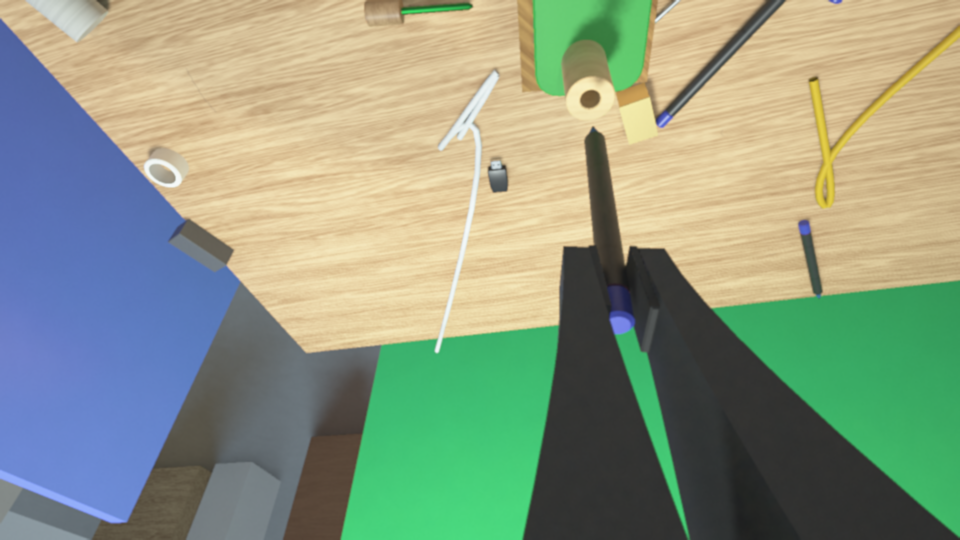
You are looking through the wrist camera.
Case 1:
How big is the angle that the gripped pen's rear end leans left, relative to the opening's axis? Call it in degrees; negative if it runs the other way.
1
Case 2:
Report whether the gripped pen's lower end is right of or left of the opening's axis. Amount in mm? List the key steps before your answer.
Leading end at [592, 126], opening at [590, 99]
Gap along the axis ≈ 20.9 mm
Pushed straight in, it lands at [588, 99]
Its miss has a component of 2.4 px left
Scale that way ≈ 2.43 px/mm
Offset = 2.4 / 2.43 = 1.0 mm
=> left, 1.0 mm
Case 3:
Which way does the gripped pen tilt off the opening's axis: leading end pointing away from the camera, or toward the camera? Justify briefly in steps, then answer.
If it were straight, the gripped pen would be seen about 33° from end-on
It's seen about 26° from end-on
Its rear end leans 33 - 26 = 7° toward the camera, so its leading end points away from the camera
=> away
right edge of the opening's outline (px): [600, 96]
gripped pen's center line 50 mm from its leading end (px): [601, 193]
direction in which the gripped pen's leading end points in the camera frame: [0.12, -0.65, 0.75]
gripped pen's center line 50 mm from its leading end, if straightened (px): [607, 209]
